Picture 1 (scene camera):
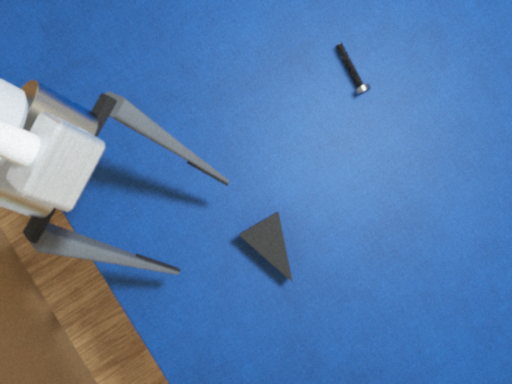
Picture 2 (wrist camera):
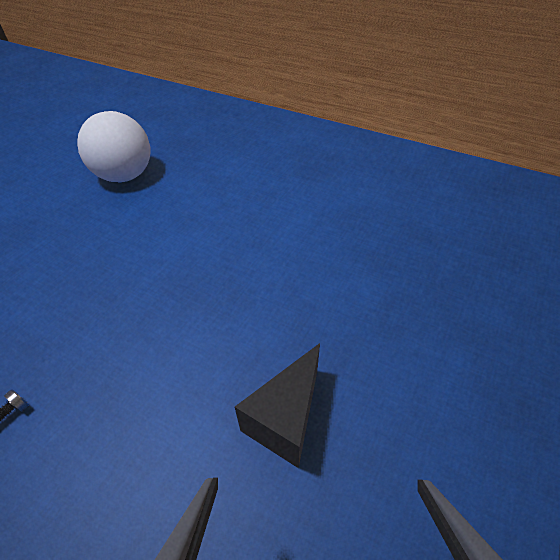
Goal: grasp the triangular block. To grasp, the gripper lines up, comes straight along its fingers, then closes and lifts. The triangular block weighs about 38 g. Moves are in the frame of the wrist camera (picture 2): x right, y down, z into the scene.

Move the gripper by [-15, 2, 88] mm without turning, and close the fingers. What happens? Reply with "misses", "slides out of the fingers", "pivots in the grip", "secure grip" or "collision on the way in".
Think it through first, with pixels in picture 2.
Open fingertips: [215, 412] and [341, 413]
Their height above the table: 9 mm
Way in: clear.
The fingers overlap it by 38 mm from their tips.
Width at the pads: 40 mm
Once gripped, the pads press on it about 5° from head-on.
Weight: about 38 g
Center of mass: [286, 408]
The pads can hold that.
Answer: secure grip
